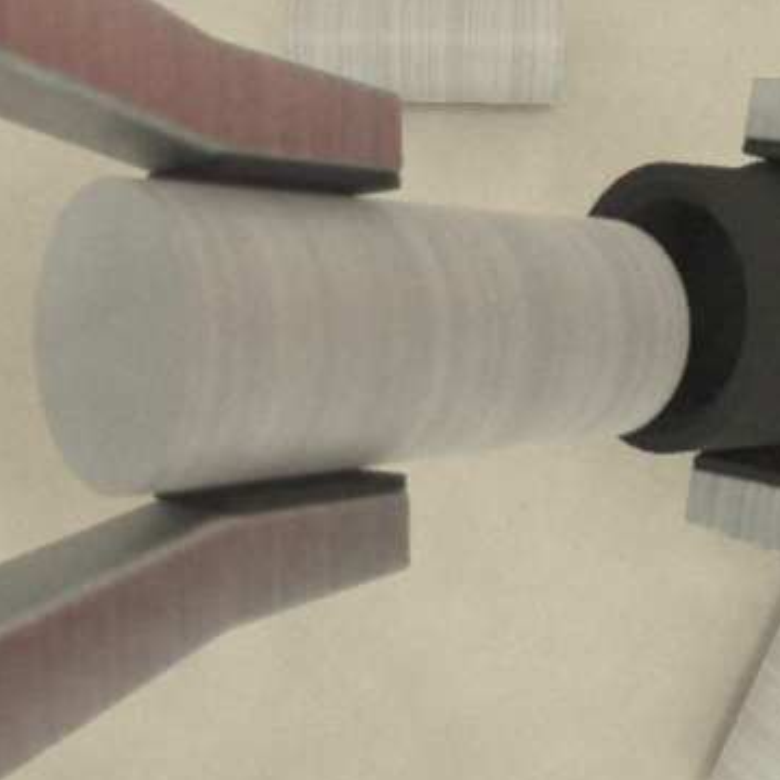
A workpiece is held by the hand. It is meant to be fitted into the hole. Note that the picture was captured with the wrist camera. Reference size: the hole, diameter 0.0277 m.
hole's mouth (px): [653, 308]
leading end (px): [597, 328]
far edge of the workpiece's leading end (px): [517, 328]
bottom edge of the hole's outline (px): [654, 419]
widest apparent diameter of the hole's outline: 221 px
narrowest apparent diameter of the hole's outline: 150 px
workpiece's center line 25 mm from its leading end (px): [453, 330]
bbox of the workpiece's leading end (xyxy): [517, 219, 689, 436]
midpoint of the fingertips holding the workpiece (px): [361, 332]
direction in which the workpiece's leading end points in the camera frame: [0.71, -0.02, 0.70]
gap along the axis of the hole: 6 mm
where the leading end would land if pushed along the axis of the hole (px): [635, 327]
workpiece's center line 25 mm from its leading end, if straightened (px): [424, 331]
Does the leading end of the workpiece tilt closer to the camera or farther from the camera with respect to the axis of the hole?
farther
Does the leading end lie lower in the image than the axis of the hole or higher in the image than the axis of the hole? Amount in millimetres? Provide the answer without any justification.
2 mm lower
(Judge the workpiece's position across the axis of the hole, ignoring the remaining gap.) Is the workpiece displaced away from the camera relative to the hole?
Yes
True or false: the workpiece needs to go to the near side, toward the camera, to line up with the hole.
True
